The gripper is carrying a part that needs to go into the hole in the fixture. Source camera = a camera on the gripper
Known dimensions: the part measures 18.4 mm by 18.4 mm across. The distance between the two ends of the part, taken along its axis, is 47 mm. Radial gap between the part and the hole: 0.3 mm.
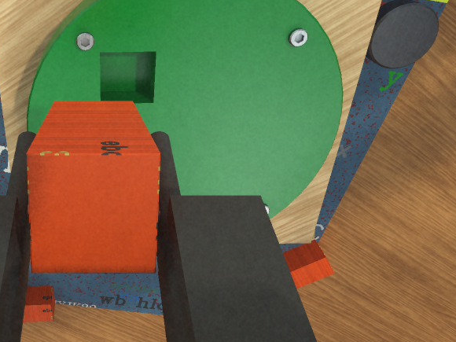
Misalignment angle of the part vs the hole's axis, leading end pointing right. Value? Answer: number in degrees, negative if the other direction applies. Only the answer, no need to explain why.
-2
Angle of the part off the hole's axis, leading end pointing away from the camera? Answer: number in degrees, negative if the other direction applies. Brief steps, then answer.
If it were straight, the part would be seen about 29° from end-on
It's seen about 14° from end-on
Its back end leans 29 - 14 = 15° toward the camera, so its leading end points away from the camera
Answer: 15
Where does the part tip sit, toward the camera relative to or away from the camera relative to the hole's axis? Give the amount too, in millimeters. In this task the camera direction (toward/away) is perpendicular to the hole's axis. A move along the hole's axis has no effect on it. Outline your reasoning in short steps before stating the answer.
Leading end at x=93, y=139, hole at x=127, y=78
Gap along the axis ≈ 54.2 mm
Pushed straight in, it lands at x=93, y=62
Its miss has a component of 19.7 px toward the camera
Scale that way ≈ 2.74 px/mm
Offset = 19.7 / 2.74 = 7.2 mm
Answer: Toward, 7.2 mm
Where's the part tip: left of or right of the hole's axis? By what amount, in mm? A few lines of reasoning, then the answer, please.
Leading end at x=93, y=139, hole at x=127, y=78
Gap along the axis ≈ 54.2 mm
Pushed straight in, it lands at x=93, y=62
Its miss has a component of 32.4 px left
Scale that way ≈ 2.9 px/mm
Offset = 32.4 / 2.9 = 11.2 mm
Answer: Left, 11.2 mm
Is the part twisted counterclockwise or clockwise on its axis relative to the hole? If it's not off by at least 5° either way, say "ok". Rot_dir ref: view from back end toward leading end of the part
ok
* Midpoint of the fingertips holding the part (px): x=93, y=150
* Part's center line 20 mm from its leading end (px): x=93, y=162
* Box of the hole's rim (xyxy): [99, 51, 156, 103]
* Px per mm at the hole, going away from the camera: 2.7
